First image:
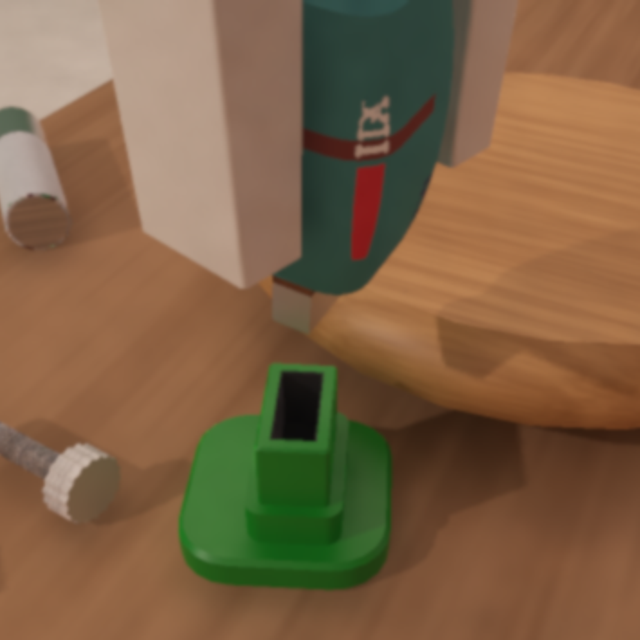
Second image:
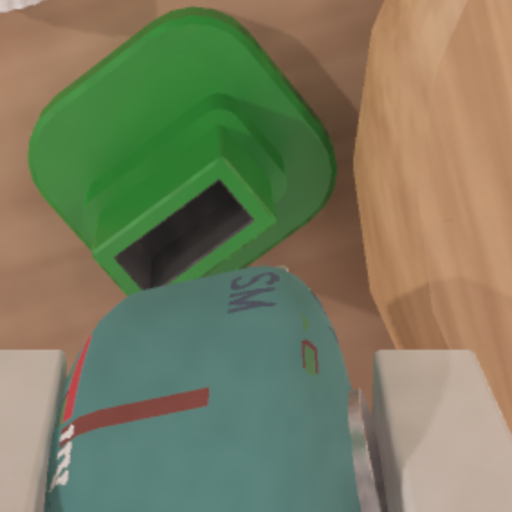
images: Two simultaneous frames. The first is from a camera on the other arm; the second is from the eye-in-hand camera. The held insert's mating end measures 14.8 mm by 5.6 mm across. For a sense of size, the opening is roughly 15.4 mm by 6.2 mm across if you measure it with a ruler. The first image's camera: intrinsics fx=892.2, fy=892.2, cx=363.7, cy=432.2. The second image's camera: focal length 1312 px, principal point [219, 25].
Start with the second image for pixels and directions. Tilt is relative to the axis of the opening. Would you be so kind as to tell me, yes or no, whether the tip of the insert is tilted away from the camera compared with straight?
No

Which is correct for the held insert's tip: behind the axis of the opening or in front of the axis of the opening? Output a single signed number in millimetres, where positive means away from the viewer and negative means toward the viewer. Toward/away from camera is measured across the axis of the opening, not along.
-0.4

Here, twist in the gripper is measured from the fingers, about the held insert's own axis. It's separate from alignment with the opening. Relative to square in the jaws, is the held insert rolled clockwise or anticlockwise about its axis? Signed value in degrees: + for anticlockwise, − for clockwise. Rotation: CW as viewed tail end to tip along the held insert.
15

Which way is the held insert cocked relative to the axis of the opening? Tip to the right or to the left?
right

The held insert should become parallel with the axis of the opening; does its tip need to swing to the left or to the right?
left

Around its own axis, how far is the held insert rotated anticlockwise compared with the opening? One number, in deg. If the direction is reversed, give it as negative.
-23

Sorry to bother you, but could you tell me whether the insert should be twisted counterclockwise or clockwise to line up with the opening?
Counterclockwise

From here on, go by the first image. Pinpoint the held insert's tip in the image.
[315, 298]

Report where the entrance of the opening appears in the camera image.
[298, 404]

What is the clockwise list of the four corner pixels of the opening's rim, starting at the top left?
[282, 371], [322, 373], [315, 440], [271, 438]

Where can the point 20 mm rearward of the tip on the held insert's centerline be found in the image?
[324, 172]

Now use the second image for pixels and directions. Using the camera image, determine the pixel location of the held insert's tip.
[224, 300]

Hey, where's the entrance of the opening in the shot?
[183, 239]

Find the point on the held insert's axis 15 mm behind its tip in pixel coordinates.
[221, 389]

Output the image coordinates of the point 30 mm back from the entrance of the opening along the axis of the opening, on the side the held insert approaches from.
[181, 372]

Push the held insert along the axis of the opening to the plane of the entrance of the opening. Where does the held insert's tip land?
[221, 235]

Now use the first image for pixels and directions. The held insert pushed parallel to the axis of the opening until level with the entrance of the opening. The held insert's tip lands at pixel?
[315, 389]

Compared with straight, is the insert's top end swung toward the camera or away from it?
The top end is swung toward the camera.

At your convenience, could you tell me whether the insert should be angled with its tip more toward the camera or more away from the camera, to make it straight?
Toward
